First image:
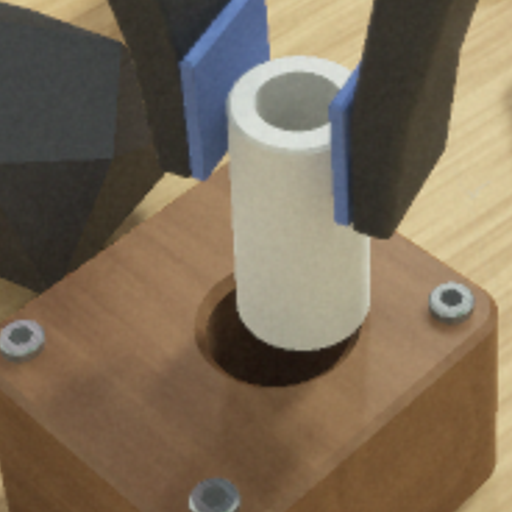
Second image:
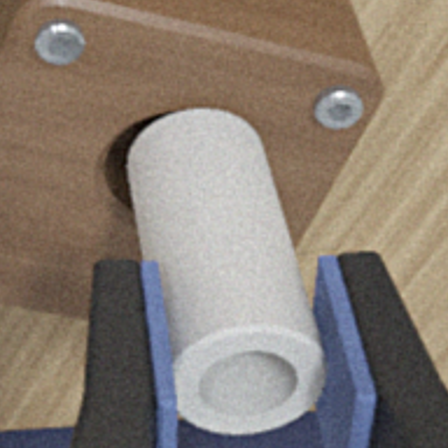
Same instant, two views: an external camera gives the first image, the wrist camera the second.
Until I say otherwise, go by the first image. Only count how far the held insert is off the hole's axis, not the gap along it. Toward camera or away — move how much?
2.1 mm toward the camera.
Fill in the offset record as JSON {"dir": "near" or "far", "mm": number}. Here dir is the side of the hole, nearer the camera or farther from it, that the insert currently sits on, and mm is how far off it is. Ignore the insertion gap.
{"dir": "far", "mm": 2.1}
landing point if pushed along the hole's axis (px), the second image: x=193, y=152
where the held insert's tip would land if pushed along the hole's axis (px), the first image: x=304, y=306
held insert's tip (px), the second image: x=195, y=161
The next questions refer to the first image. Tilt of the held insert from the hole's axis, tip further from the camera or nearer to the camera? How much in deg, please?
1° further
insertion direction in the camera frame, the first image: [0.03, 0.81, 0.58]
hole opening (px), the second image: x=177, y=174
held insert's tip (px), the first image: x=303, y=298
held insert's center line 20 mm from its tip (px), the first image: x=300, y=178
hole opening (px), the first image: x=277, y=322
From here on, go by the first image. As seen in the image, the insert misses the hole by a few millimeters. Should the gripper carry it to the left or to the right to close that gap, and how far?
To the left, 3.3 mm
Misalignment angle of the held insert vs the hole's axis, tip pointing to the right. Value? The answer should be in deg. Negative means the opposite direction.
-2
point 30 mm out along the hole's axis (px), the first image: x=262, y=135
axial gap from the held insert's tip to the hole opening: 1.5 mm
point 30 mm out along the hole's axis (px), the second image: x=212, y=381
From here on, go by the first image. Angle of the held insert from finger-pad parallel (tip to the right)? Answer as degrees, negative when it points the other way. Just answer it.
-2
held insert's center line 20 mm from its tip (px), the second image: x=226, y=291
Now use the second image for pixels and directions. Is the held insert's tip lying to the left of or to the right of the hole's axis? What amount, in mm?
2.3 mm right
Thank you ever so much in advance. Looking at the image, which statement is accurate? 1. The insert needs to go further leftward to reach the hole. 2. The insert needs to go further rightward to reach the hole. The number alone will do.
1
